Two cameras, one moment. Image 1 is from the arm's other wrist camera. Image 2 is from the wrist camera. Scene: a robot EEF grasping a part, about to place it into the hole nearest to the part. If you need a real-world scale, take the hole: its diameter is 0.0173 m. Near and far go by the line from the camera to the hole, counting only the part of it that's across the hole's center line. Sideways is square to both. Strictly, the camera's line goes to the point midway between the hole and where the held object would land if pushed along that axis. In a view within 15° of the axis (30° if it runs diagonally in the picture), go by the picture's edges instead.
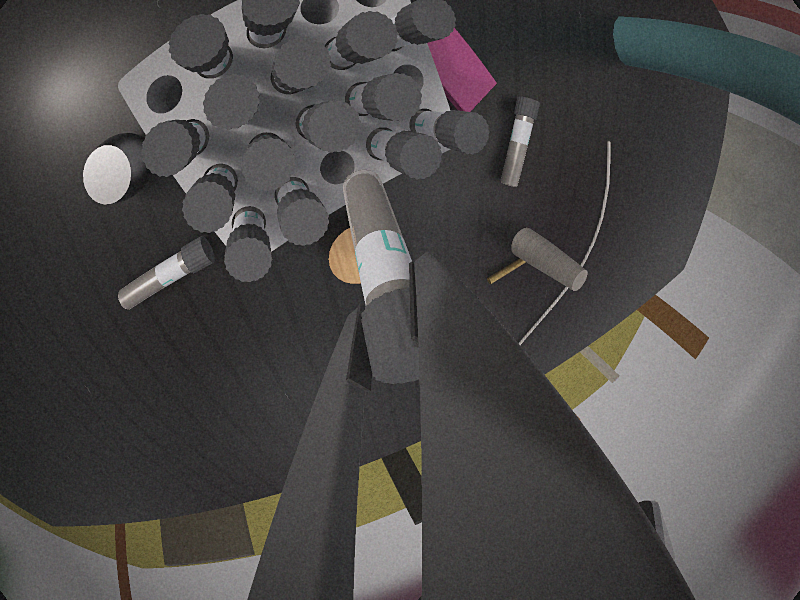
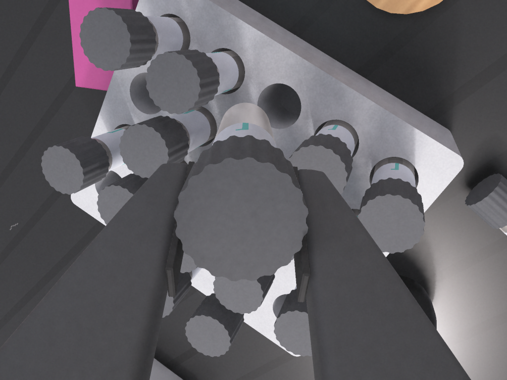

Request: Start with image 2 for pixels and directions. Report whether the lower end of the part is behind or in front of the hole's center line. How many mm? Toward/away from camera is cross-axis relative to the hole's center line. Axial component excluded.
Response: 0 mm
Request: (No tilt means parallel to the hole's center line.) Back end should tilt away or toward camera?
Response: away
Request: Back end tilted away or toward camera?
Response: toward
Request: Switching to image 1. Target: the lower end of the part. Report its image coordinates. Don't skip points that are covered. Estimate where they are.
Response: [362, 185]
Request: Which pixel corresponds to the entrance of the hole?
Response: [337, 167]
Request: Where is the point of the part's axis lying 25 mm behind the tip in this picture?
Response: [373, 225]
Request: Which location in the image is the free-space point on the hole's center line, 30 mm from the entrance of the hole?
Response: [355, 180]
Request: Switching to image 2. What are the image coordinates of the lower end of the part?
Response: [245, 127]
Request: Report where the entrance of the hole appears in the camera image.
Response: [278, 106]
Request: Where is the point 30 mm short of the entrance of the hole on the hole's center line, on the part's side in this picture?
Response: [254, 121]
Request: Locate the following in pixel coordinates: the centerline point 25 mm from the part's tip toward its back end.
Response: [244, 145]
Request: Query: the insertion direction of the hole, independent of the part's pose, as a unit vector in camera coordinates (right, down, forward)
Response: [0.31, -0.33, 0.89]
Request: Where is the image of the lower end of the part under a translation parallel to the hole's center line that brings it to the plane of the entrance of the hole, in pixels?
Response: [278, 106]
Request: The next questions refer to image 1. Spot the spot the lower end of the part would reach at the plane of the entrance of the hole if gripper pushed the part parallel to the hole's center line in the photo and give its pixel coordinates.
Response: [337, 167]
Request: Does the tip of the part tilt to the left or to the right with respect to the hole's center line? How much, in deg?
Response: right, 10 degrees
